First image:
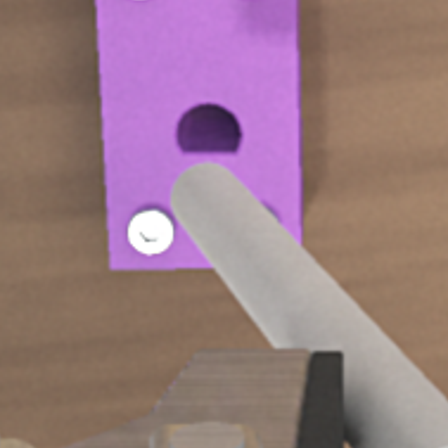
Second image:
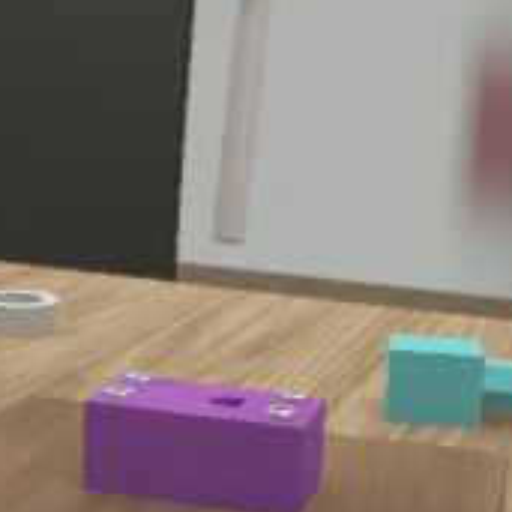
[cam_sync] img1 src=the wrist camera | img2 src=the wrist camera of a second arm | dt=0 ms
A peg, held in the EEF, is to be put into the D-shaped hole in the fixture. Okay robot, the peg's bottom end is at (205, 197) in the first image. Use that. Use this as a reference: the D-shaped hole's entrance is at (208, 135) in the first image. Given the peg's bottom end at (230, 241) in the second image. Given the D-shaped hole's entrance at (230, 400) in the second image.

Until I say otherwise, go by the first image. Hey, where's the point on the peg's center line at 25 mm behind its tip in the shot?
(264, 266)

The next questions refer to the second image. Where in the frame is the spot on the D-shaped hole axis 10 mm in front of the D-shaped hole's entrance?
(232, 352)

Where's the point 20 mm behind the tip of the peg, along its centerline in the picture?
(240, 142)

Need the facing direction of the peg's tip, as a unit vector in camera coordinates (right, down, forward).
[-0.07, 0.99, -0.13]

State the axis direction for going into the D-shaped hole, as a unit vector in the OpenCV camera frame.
[-0.09, 0.98, 0.16]

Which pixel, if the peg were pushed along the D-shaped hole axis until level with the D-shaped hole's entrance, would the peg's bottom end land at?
(221, 397)

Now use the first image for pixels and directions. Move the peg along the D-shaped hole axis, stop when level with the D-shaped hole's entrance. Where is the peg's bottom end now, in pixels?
(223, 117)

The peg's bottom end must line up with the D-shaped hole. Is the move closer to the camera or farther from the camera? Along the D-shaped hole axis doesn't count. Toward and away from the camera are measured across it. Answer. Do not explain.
Farther

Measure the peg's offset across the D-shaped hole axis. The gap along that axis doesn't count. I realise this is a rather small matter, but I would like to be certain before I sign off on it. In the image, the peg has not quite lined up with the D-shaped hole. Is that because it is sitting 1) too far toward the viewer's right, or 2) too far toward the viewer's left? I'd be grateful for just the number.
1

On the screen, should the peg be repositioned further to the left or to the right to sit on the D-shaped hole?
It should be repositioned further to the left.

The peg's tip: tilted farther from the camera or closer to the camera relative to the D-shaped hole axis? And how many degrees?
7° farther

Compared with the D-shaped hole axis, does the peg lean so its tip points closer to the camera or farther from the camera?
Farther
